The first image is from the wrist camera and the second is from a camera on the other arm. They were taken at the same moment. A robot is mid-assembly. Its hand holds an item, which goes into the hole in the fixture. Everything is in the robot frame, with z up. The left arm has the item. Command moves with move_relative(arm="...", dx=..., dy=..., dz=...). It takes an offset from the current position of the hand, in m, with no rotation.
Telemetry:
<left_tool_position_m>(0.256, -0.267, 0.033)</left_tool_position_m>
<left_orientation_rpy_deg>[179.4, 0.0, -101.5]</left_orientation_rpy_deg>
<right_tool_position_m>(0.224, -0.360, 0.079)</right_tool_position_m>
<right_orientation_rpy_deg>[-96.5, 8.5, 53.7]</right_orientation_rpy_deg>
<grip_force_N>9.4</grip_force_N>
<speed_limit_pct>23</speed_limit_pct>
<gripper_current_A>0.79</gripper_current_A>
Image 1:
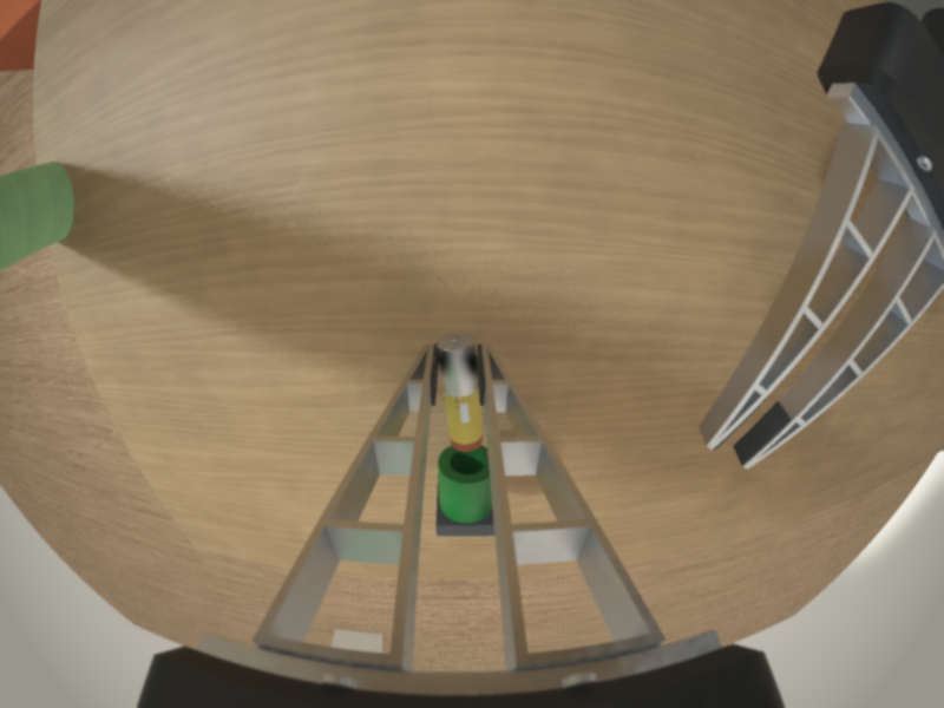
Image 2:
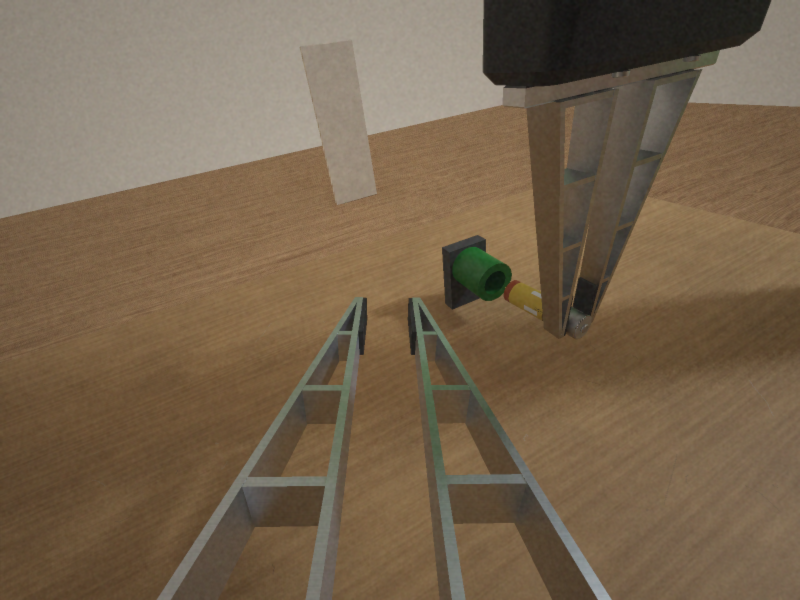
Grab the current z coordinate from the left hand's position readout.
0.033 m

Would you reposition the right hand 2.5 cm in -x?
move_relative(arm="right", dx=-0.025, dy=0.000, dz=0.000)
